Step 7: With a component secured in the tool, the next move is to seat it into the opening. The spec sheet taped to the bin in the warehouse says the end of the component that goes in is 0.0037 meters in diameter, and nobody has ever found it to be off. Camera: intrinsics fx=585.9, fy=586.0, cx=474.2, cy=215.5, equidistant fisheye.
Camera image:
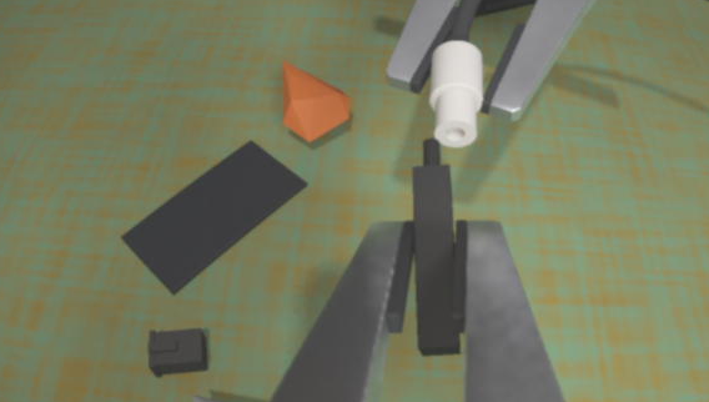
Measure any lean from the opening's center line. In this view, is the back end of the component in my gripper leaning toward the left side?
No

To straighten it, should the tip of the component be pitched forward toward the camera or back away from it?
The tip should be pitched back away from the camera.

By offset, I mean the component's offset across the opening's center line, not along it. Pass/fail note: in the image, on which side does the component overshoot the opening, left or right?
Left

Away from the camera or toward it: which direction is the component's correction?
Toward the camera.

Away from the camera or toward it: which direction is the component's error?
Away from the camera.

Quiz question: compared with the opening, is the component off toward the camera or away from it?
Away from it
